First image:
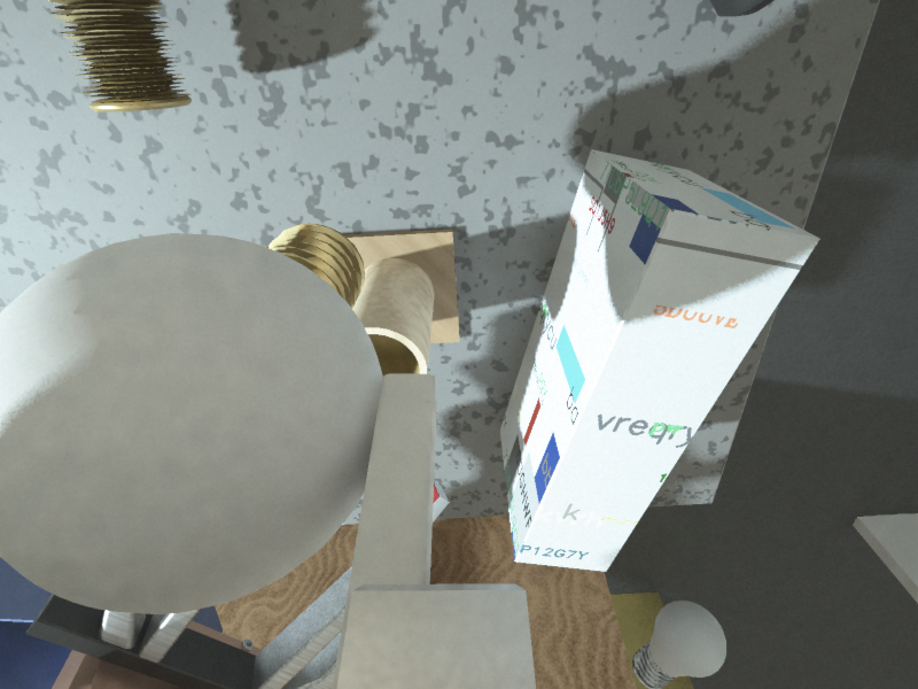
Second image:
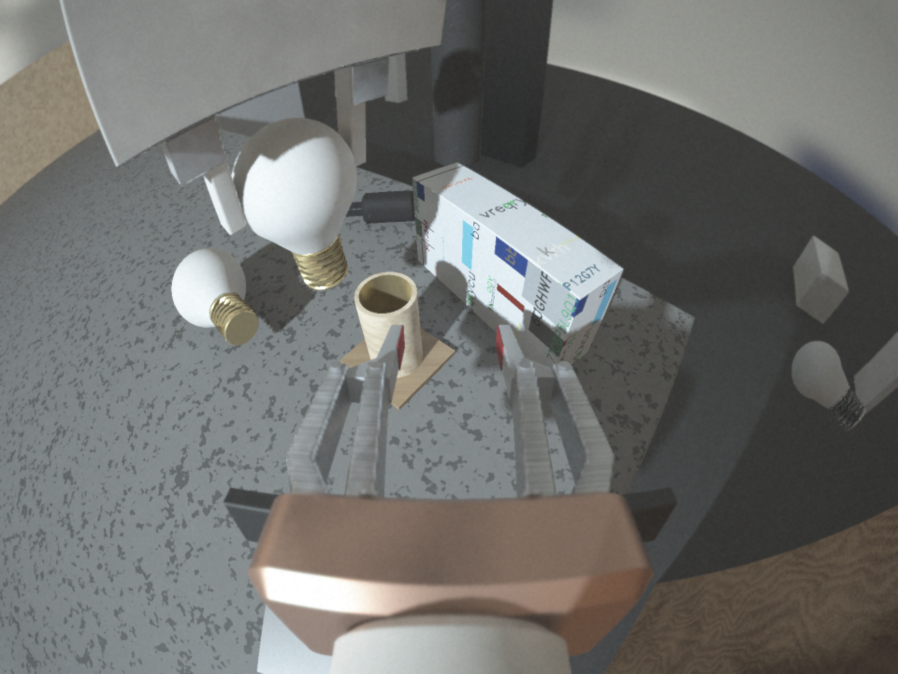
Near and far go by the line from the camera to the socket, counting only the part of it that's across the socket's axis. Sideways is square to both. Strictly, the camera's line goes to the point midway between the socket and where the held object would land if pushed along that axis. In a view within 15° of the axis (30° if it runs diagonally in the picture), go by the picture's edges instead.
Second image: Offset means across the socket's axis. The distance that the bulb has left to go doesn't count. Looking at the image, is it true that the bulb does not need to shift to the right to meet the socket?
No
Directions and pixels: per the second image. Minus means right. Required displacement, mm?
-27.5 mm
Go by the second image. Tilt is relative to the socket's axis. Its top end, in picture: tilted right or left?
left
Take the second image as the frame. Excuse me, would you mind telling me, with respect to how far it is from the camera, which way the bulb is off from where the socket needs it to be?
Too far from the camera
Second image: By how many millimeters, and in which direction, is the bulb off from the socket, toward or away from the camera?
25.4 mm away from the camera
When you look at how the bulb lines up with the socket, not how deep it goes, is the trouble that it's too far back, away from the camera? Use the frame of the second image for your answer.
Yes
